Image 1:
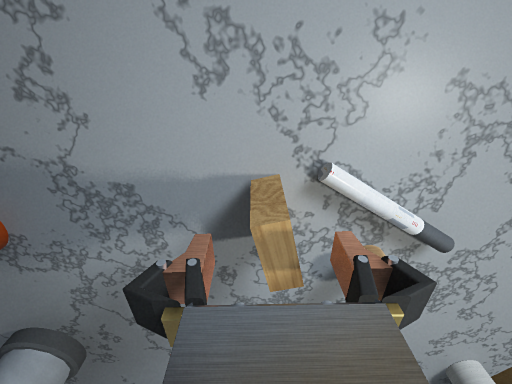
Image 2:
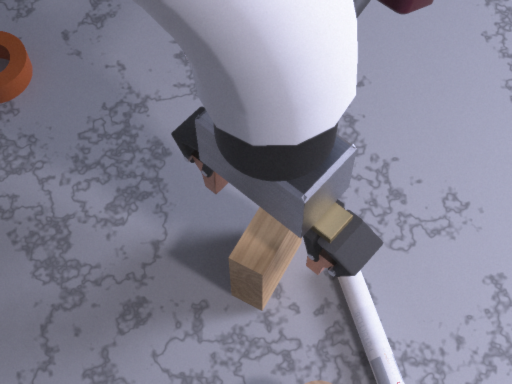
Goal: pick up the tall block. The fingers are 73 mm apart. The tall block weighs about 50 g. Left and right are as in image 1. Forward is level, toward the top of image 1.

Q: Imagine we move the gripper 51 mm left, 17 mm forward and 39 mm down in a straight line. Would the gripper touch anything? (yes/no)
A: yes
